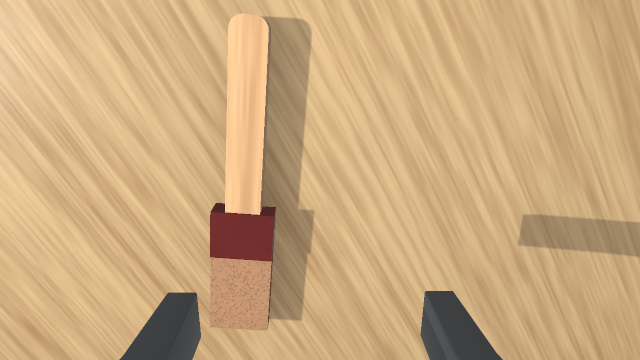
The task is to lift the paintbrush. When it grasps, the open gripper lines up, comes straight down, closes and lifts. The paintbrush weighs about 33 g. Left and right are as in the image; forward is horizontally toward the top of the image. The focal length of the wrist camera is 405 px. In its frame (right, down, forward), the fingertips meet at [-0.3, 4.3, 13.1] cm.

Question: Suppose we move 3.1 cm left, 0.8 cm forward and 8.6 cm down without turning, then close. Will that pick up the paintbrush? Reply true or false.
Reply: true

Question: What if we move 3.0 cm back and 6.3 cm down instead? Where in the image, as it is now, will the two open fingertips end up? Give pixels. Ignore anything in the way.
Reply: [238, 287] and [384, 286]

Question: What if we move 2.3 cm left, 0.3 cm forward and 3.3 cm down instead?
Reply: [162, 257] and [344, 257]
